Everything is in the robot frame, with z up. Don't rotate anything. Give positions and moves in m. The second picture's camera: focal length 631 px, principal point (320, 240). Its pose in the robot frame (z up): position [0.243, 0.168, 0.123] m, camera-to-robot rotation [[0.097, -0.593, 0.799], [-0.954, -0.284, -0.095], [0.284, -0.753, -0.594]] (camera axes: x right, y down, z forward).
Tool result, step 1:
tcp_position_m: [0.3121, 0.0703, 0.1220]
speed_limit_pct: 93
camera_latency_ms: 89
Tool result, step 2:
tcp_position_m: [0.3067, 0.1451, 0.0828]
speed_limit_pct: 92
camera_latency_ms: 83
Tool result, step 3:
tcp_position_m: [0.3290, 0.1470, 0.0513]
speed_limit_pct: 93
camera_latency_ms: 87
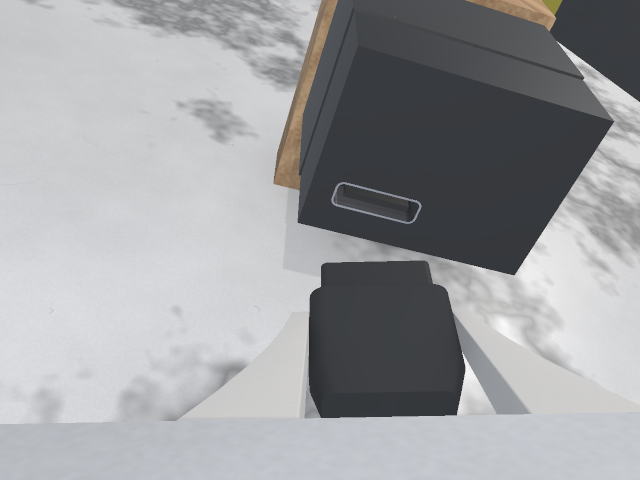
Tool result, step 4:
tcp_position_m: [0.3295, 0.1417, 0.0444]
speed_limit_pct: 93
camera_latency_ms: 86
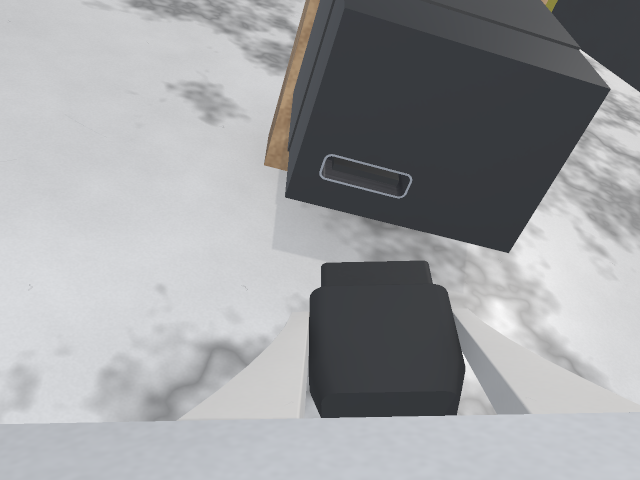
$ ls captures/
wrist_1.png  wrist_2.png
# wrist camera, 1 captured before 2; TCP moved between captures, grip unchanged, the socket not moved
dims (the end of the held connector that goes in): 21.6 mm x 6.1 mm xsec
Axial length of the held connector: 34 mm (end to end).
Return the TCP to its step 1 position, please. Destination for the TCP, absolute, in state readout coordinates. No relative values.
[0.3121, 0.0703, 0.1220]
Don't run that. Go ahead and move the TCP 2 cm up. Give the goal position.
[0.3295, 0.1417, 0.0644]
